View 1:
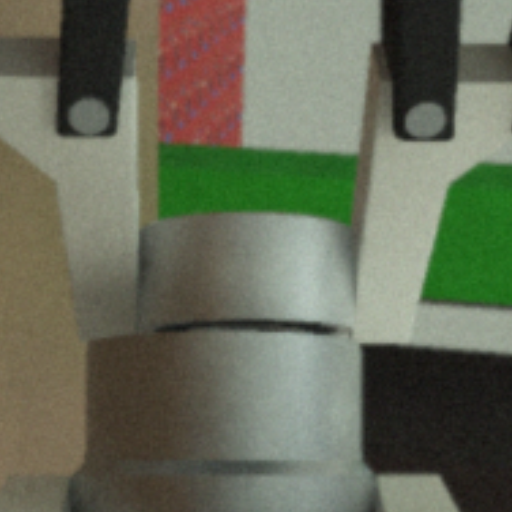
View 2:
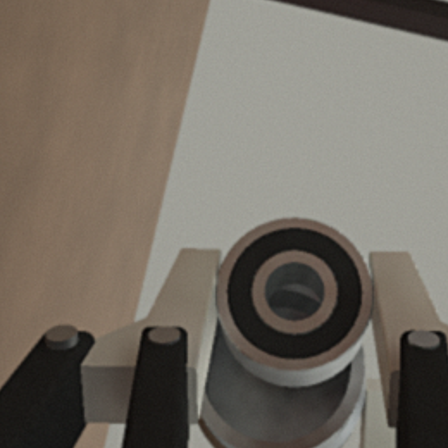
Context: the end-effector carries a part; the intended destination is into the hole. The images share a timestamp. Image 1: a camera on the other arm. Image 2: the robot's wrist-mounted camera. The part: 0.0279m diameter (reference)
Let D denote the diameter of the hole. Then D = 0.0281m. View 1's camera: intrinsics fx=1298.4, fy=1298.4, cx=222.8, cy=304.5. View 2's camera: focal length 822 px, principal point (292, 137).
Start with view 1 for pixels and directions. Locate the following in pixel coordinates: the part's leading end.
(245, 331)

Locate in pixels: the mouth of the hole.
(223, 345)

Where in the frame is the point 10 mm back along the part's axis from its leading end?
(245, 254)

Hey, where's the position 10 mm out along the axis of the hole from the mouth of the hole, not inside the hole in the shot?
(223, 264)

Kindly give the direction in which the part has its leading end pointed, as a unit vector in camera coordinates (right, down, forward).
[0.00, 0.99, -0.12]

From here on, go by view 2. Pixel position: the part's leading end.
(294, 311)

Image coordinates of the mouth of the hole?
(276, 362)

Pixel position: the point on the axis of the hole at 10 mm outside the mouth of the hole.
(275, 350)

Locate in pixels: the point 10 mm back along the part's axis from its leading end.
(294, 295)

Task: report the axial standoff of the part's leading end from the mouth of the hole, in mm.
2.7

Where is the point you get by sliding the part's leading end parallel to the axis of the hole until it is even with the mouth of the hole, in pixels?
(294, 314)

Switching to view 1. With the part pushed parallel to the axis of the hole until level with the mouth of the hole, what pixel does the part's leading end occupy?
(245, 352)

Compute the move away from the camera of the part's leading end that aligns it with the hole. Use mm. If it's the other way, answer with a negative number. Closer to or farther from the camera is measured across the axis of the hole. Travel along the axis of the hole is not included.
-9.2

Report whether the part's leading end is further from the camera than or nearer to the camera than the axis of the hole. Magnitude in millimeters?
9.2 mm further

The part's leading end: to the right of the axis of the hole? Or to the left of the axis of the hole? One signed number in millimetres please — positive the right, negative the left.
2.8

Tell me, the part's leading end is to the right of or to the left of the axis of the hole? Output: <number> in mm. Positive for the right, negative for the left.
2.8
